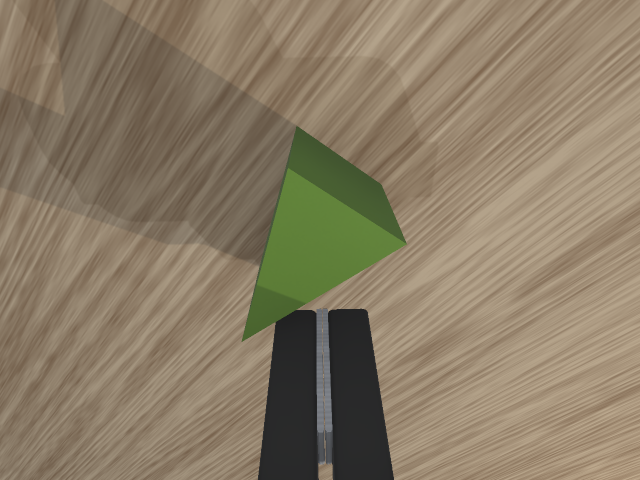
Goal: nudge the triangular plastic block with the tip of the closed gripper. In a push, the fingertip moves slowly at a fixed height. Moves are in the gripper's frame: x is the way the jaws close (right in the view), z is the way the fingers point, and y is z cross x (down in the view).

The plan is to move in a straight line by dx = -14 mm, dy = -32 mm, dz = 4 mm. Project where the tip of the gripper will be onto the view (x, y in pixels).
(273, 253)

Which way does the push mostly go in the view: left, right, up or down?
up

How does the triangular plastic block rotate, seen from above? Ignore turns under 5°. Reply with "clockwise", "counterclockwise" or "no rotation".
clockwise

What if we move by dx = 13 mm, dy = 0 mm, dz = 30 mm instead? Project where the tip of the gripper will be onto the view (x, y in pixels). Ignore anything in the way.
(351, 268)

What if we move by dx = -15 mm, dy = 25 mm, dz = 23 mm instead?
(289, 321)
